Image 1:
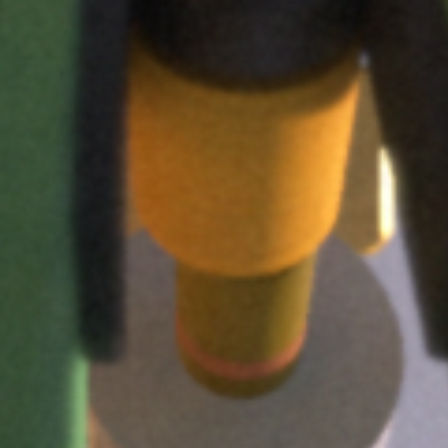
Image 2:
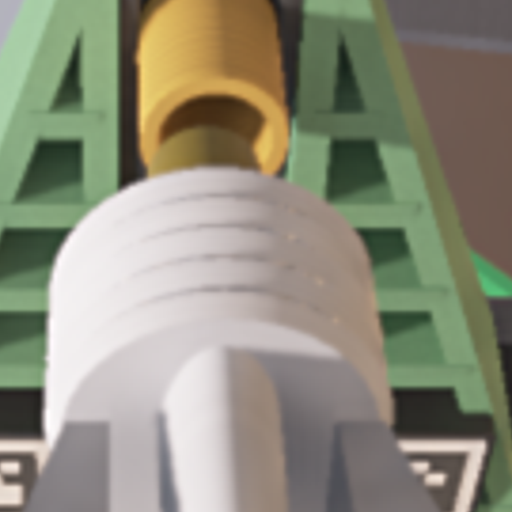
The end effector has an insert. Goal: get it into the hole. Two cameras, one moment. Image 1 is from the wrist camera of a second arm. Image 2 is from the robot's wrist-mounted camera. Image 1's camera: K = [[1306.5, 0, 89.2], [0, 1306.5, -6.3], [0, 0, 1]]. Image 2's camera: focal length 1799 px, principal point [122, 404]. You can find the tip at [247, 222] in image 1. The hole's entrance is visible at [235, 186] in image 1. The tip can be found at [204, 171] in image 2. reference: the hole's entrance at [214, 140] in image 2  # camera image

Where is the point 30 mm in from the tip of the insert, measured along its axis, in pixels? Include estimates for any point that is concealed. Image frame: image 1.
[232, 424]
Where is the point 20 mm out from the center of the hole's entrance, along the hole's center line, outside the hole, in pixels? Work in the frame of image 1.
[226, 344]
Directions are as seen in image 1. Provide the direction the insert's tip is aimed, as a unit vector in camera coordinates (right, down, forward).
[-0.05, -0.68, -0.74]
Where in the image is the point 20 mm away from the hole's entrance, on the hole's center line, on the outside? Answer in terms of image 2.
[224, 295]
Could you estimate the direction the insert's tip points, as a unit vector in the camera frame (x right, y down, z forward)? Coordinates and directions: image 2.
[0.00, -0.69, 0.72]
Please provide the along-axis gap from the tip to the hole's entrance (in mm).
6.1 mm
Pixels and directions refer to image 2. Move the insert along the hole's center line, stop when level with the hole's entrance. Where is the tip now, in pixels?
[202, 128]
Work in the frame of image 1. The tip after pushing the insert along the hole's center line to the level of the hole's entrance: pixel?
[251, 168]
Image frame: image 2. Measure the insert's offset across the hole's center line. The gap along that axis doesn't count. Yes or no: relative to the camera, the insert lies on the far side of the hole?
No
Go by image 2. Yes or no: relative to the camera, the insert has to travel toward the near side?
No
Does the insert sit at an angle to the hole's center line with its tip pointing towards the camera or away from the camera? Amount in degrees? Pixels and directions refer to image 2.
0 degrees
